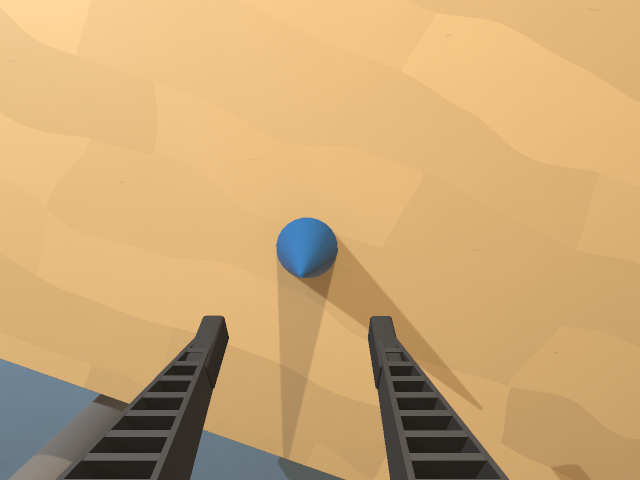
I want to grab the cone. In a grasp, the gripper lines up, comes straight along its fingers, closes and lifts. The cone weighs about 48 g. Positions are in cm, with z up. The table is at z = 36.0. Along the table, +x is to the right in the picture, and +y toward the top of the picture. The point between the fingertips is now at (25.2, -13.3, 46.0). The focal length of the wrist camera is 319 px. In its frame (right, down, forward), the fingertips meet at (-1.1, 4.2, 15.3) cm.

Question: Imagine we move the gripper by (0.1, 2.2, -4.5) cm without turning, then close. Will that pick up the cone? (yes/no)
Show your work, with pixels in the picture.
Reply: Open fingertips: (247, 262) and (359, 262)
Their height above the table: 5.6 cm
Way in: clear.
The fingers overlap it by 2.3 cm from their tips.
Width at the pads: 1.7 cm
Once gripped, the pads press on it about 15° from head-on.
Weight: about 48 g
Center of mass: (305, 253)
The pads can hold that.
Answer: yes
